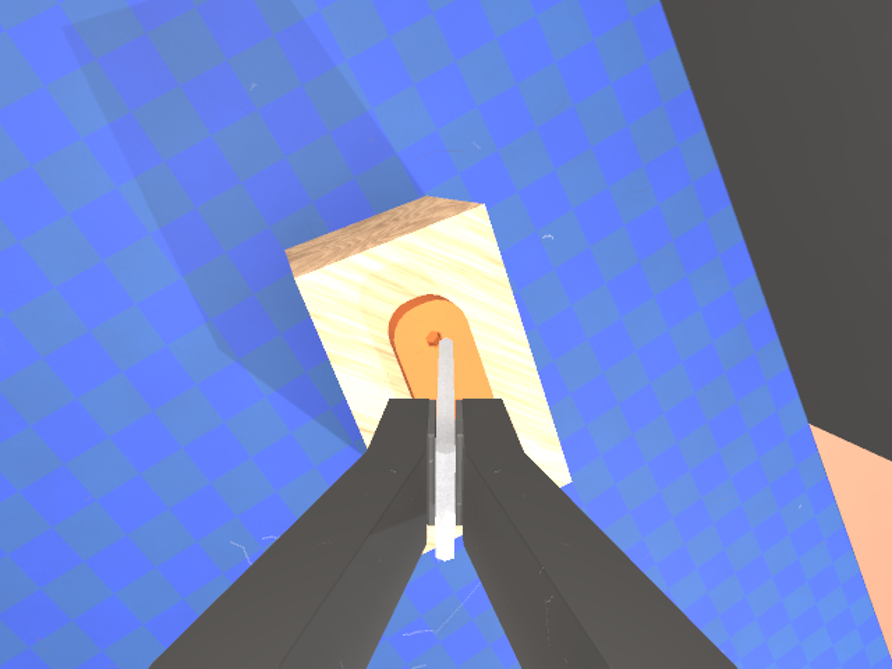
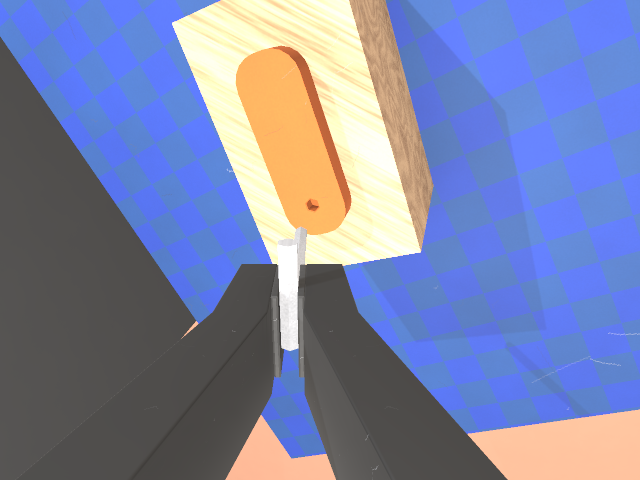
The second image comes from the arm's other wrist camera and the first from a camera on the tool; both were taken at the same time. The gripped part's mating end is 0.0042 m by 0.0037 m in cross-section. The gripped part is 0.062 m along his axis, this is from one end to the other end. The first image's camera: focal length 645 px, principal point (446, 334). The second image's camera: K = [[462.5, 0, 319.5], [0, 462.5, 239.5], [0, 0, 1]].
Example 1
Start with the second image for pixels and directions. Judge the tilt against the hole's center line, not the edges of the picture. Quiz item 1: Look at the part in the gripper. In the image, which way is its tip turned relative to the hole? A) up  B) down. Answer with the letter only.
B

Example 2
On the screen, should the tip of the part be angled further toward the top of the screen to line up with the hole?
Yes

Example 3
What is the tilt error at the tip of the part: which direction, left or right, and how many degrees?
Left, 16°

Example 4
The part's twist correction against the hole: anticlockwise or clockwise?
The twist correction is anticlockwise.

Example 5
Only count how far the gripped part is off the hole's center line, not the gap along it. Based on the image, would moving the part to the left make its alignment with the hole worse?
No

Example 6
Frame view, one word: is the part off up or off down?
down

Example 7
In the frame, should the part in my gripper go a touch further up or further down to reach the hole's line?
up

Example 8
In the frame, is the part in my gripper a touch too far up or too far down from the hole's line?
down
